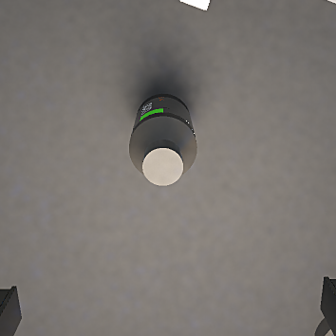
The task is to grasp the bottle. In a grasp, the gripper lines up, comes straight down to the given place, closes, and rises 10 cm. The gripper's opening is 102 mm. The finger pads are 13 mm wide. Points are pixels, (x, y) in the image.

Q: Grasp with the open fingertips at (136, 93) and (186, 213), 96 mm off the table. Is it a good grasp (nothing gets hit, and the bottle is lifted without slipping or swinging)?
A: Yes
